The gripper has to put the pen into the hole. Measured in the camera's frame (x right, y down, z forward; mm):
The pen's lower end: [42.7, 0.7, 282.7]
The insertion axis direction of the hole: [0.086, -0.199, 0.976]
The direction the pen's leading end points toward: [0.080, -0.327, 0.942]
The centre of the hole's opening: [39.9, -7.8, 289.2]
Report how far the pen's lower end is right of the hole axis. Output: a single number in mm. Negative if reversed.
3.5

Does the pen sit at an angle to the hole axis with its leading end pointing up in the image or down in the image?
up

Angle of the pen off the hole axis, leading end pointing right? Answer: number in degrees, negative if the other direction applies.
0

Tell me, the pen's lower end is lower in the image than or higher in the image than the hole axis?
lower
